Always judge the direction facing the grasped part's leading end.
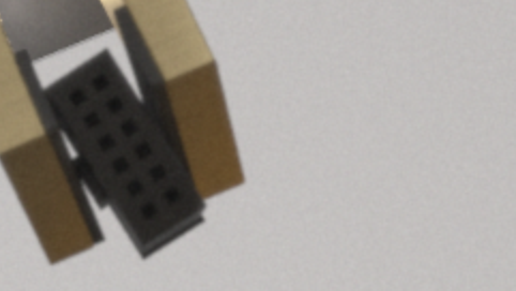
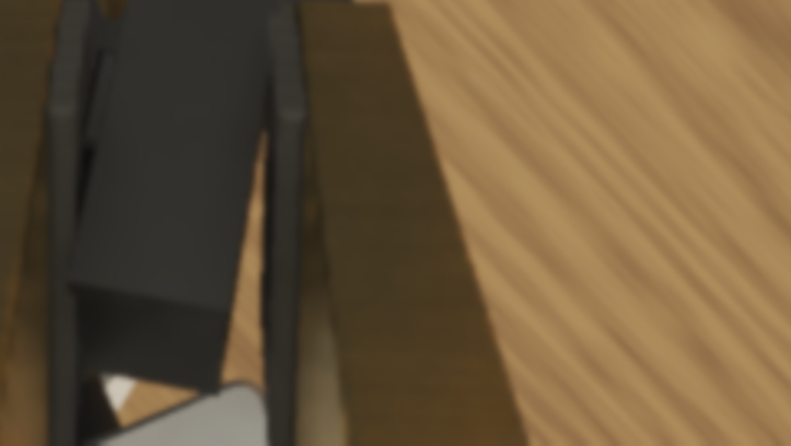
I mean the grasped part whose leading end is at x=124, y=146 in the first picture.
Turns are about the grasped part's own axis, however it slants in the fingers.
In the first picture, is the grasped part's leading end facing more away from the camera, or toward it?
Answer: toward
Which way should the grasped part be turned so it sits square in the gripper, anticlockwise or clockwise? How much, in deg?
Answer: clockwise, 9°
